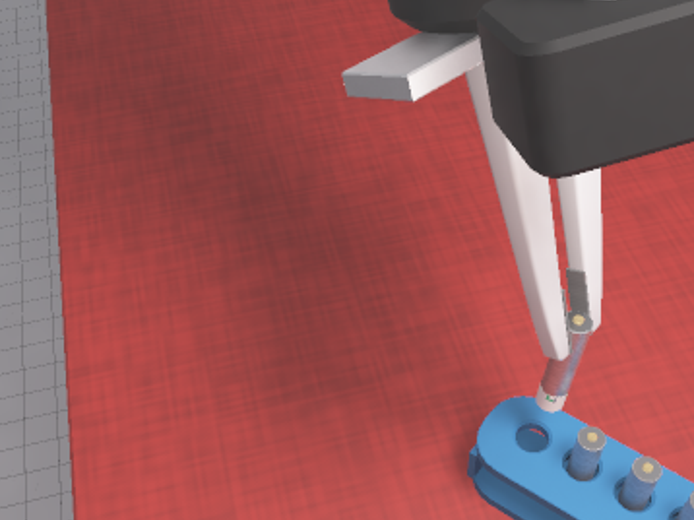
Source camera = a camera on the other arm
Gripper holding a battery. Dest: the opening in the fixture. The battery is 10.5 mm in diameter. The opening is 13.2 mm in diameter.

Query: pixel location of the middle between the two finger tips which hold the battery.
[573, 342]
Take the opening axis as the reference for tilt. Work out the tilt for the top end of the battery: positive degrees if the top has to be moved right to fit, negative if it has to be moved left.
-3°
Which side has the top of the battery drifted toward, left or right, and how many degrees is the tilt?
Right, 3°
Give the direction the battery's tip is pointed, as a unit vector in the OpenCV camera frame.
[-0.08, 0.60, 0.80]
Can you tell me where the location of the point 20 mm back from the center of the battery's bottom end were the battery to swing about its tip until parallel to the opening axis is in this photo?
[557, 369]
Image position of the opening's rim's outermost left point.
[516, 432]
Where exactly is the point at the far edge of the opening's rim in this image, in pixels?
[536, 422]
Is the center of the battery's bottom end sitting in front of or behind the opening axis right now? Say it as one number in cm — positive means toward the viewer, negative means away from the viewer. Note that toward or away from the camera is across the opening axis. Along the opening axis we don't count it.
-0.32
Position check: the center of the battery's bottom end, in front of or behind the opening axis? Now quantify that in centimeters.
behind, 0.32 cm
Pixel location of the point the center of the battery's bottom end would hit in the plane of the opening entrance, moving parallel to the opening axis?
[541, 431]
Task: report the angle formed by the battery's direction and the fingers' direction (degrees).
23°
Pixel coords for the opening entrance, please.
[532, 436]
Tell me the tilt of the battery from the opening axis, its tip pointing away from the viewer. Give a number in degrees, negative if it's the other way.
-4
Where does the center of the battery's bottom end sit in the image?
[549, 401]
